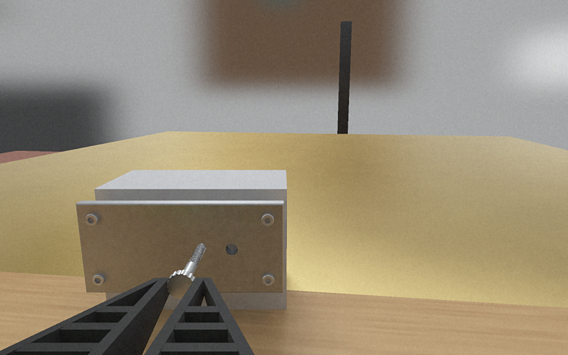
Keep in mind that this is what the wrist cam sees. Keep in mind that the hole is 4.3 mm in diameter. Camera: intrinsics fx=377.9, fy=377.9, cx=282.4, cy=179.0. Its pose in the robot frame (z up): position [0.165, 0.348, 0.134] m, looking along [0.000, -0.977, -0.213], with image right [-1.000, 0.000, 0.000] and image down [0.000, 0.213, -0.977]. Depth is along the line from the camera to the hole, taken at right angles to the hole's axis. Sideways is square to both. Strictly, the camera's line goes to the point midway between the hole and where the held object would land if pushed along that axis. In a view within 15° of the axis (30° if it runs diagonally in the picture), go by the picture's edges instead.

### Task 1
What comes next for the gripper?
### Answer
Shift the gripped part 9.5 mm right and 1.3 mm to the far side. Then push it straight in.
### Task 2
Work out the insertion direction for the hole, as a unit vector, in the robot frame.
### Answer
[0.00, -1.00, 0.00]
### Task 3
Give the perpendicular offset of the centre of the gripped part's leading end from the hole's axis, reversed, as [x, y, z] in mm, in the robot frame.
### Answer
[-8.2, 0.0, -5.1]
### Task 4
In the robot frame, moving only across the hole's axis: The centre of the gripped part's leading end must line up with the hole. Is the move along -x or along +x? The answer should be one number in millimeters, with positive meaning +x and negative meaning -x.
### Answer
-8.2
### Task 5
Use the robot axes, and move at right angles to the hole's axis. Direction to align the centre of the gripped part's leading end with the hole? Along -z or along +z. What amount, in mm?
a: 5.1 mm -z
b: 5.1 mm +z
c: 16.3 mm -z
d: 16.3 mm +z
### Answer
a
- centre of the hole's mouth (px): (231, 249)
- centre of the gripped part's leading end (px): (201, 247)
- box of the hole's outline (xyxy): [225, 243, 237, 255]
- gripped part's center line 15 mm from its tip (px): (190, 268)
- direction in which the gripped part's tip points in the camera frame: [0.00, -0.21, 0.98]
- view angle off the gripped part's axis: 25°
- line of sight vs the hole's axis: 24°
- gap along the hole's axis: 10.6 mm
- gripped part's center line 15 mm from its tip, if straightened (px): (190, 268)
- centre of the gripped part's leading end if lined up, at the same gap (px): (227, 262)
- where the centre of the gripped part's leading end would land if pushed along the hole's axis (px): (207, 235)
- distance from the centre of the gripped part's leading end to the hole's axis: 9.6 mm
